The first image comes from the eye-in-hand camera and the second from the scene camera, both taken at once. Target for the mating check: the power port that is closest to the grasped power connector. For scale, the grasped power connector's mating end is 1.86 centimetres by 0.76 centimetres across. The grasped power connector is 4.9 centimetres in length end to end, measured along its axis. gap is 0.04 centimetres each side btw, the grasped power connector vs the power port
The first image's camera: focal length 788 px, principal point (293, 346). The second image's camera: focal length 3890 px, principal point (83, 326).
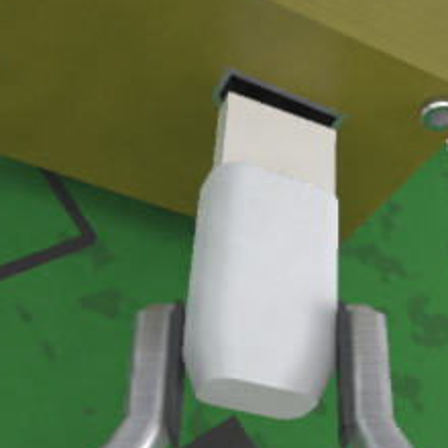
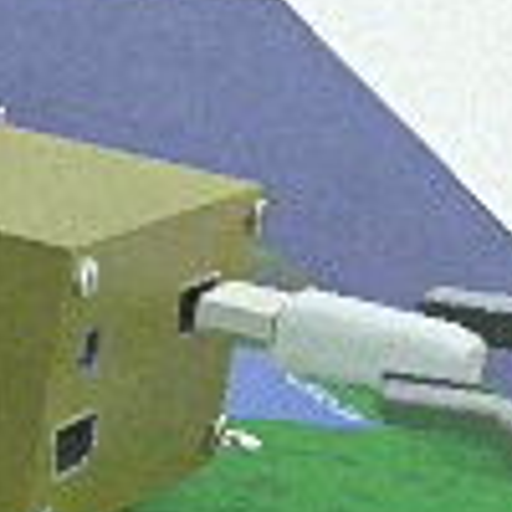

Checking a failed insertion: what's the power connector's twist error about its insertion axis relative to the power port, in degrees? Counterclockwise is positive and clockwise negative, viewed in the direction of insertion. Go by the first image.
2°
